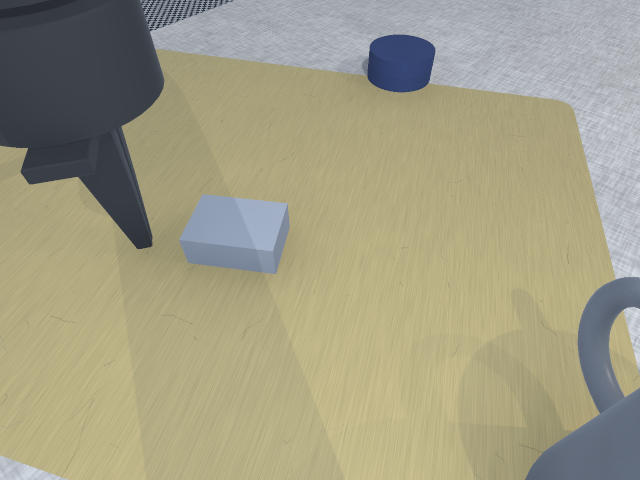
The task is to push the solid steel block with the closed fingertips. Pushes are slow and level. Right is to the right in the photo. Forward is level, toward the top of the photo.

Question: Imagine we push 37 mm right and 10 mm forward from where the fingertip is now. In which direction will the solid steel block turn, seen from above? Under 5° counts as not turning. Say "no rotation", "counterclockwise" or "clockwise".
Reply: clockwise
